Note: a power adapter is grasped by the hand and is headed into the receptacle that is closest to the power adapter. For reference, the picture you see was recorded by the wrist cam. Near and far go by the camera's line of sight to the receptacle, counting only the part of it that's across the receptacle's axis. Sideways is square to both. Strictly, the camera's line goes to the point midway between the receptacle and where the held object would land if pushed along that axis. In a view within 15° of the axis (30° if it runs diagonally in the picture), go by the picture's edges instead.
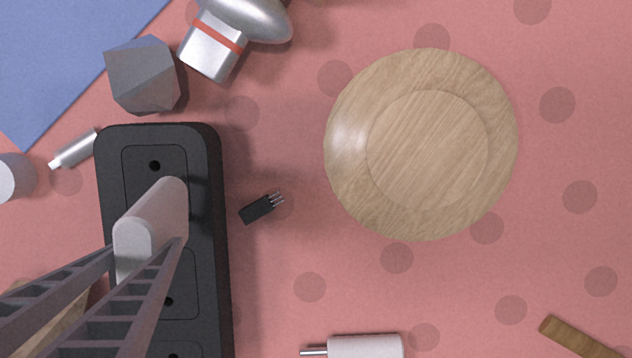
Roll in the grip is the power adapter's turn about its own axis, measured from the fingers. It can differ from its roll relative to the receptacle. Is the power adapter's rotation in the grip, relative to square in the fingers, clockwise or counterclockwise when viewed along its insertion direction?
Clockwise
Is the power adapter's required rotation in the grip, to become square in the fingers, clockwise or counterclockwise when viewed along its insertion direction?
Counterclockwise
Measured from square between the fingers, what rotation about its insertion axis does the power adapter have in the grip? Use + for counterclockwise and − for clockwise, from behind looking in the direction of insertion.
-7°
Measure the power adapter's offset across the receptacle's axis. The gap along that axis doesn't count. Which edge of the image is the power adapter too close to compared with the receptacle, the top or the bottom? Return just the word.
bottom
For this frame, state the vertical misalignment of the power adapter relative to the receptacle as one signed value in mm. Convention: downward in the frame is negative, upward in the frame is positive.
-11.1 mm
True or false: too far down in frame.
True
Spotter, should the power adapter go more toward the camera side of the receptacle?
No
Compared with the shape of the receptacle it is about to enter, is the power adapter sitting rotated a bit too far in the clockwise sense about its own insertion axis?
Yes
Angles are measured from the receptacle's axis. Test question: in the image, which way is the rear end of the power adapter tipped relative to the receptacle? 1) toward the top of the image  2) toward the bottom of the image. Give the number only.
2
